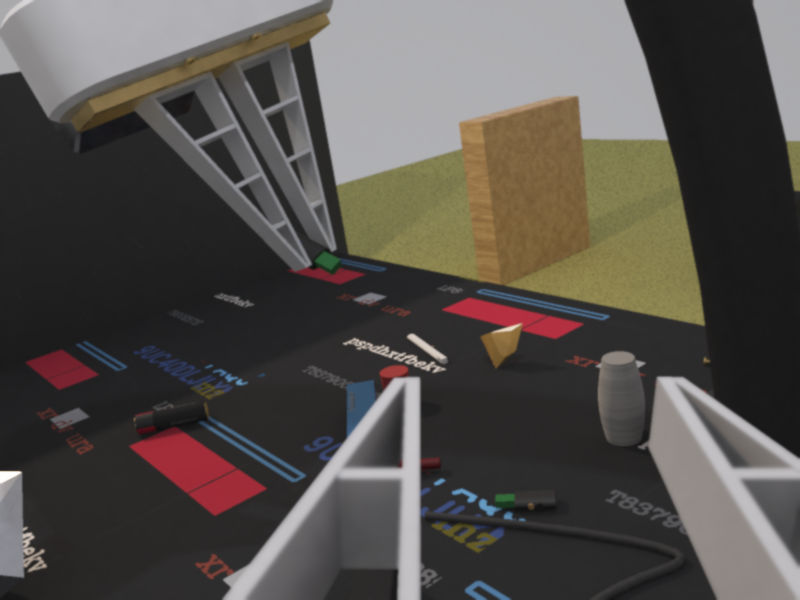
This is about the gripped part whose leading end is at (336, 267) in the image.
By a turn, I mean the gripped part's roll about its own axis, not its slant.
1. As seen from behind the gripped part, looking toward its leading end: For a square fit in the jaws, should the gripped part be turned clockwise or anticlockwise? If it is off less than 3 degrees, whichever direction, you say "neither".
Anticlockwise
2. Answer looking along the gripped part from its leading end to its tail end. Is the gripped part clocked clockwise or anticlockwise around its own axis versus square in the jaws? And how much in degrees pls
17 degrees anticlockwise
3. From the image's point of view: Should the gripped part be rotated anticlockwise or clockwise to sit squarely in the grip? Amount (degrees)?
17 degrees clockwise
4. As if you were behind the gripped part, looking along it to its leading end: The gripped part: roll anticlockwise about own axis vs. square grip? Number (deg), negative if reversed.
-17
